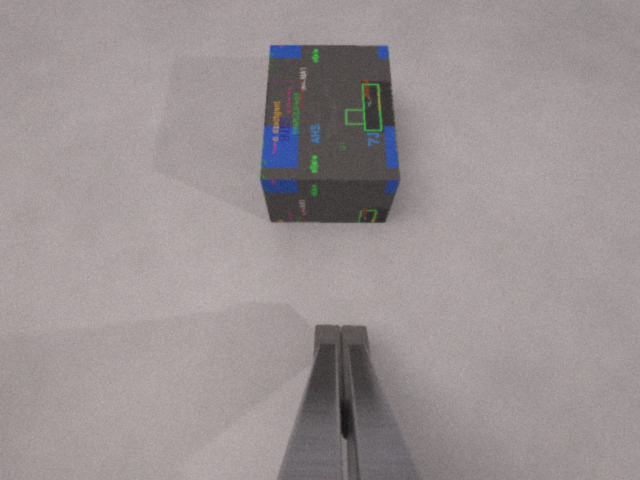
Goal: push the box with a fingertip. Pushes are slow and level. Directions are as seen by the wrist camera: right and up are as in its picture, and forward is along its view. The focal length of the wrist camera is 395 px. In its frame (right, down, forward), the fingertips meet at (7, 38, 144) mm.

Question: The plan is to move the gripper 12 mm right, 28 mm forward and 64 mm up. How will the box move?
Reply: It slides, and turns counterclockwise by about 10° (seen from above).

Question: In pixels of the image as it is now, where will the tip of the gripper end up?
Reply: (364, 180)

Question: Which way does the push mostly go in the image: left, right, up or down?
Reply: up

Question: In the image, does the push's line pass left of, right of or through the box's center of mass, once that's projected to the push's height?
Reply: Right of it

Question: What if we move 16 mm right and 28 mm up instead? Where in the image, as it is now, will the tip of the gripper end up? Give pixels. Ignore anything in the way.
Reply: (384, 268)

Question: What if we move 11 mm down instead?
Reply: (339, 374)

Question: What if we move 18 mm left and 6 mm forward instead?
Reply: (292, 339)
